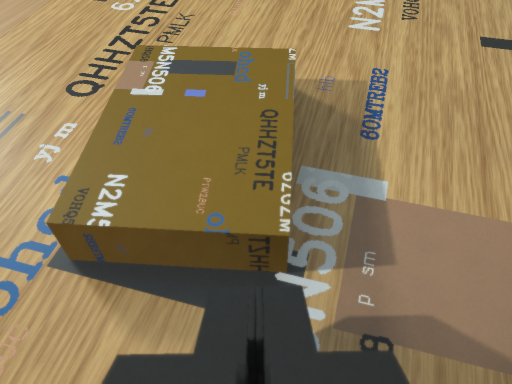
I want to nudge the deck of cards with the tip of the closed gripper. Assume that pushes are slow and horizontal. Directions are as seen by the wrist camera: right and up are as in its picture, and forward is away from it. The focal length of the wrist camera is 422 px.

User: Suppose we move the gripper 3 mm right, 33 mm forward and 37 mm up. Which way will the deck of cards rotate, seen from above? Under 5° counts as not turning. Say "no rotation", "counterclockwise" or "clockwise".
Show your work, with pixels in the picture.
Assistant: The push goes from (257, 324) to (265, 180).
In the picture, it goes mostly up.
The center of mass is at (198, 139). Projected to the push's height, it's at (197, 132).
The push's line passes right of the center of mass.
Pushing up, right of the center of mass, turns it counterclockwise.
Answer: counterclockwise
